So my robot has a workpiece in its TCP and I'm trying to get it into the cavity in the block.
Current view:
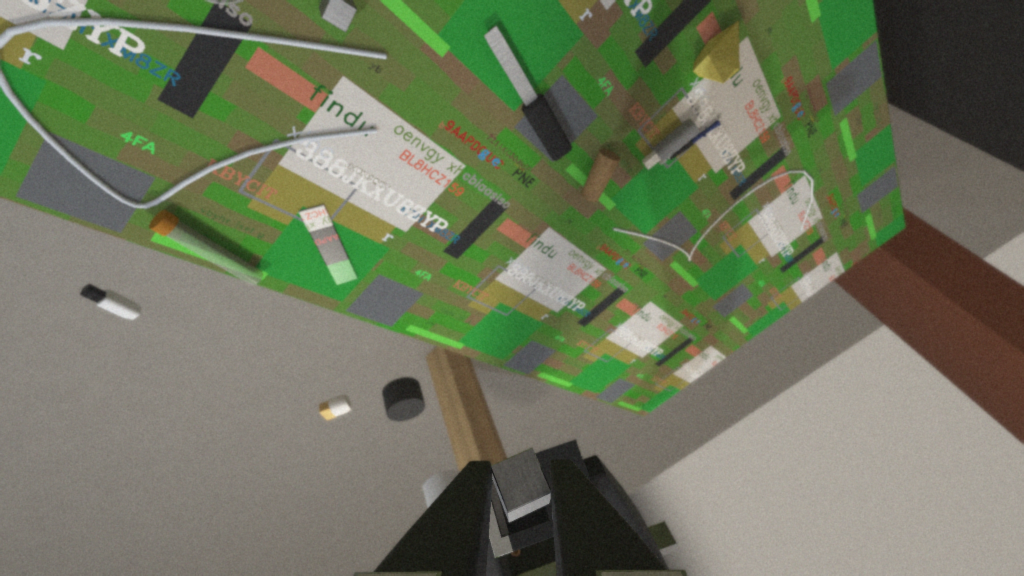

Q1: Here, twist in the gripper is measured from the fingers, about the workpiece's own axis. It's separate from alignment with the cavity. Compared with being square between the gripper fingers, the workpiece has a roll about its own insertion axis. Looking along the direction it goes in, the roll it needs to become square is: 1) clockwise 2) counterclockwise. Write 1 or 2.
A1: 1

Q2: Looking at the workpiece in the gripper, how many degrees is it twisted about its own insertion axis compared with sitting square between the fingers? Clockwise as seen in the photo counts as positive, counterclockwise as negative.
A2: -23°

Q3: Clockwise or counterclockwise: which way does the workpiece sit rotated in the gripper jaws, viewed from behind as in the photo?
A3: Counterclockwise

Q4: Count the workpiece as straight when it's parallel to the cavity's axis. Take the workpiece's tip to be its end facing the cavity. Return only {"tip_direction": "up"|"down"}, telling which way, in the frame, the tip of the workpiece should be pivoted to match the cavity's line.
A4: {"tip_direction": "up"}

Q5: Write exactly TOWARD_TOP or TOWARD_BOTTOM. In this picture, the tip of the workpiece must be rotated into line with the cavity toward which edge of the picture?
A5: TOWARD_TOP

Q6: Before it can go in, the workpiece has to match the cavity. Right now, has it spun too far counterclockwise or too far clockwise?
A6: counterclockwise

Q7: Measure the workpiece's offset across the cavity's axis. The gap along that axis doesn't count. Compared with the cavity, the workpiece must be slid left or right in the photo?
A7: Left

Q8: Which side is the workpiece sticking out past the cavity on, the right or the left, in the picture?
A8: right

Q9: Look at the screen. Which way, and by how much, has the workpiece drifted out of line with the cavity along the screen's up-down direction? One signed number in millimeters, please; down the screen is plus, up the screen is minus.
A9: -4.4 mm
